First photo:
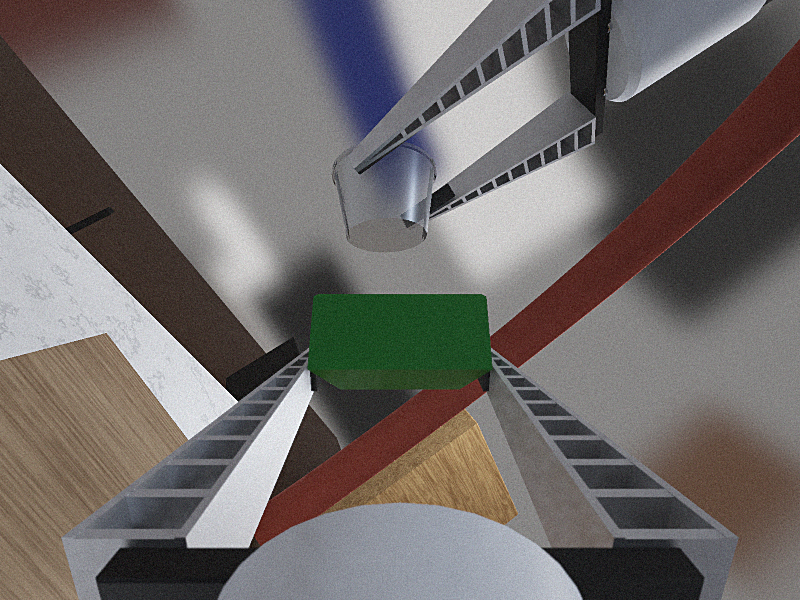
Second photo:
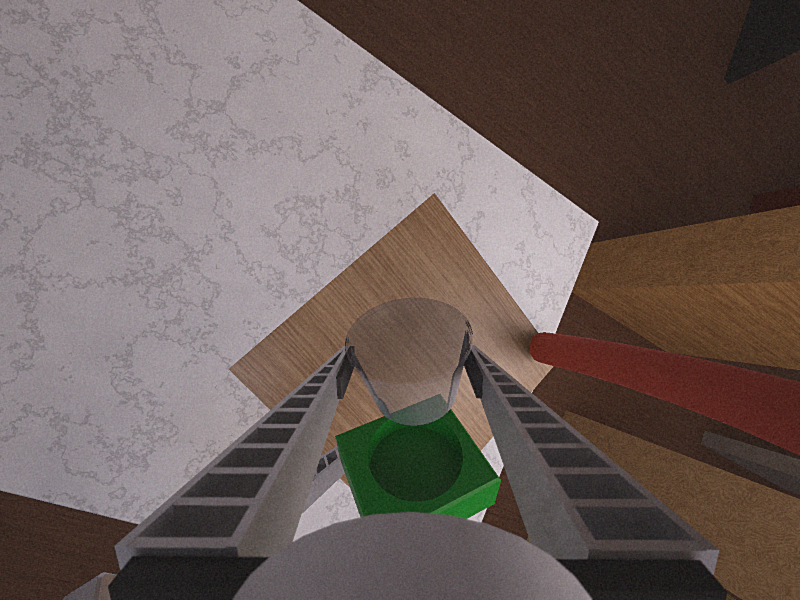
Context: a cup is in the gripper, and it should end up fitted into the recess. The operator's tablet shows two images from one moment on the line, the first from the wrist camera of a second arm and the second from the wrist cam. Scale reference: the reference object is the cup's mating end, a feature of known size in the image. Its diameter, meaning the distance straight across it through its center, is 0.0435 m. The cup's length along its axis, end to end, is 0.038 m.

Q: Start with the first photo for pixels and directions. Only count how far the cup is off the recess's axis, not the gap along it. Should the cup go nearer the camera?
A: Yes
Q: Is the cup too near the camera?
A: No
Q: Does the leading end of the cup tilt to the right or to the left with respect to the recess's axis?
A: Right
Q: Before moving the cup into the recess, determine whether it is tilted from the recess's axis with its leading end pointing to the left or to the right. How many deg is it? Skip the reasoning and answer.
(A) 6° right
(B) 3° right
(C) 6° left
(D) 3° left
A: B
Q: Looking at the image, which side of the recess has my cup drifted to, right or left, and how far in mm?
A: Left, 5.9 mm
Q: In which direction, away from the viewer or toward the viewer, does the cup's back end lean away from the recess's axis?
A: Toward
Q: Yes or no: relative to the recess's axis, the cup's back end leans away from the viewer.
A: No
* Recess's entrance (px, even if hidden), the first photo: [397, 320]
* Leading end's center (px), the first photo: [386, 237]
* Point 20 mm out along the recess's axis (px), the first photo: [397, 283]
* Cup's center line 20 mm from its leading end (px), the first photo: [385, 203]
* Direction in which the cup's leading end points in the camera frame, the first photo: [0.04, 0.97, -0.25]
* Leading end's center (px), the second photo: [415, 389]
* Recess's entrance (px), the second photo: [415, 452]
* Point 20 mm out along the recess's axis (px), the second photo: [415, 432]
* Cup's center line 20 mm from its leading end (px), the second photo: [411, 362]
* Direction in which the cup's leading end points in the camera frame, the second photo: [0.11, 0.81, 0.58]
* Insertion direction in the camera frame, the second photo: [0.02, 0.81, 0.59]
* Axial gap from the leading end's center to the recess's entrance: 48.1 mm
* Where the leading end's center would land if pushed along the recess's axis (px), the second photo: [414, 442]
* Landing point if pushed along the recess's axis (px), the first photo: [385, 322]
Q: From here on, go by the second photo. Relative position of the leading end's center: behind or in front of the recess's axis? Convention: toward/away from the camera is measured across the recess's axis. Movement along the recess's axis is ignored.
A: Behind
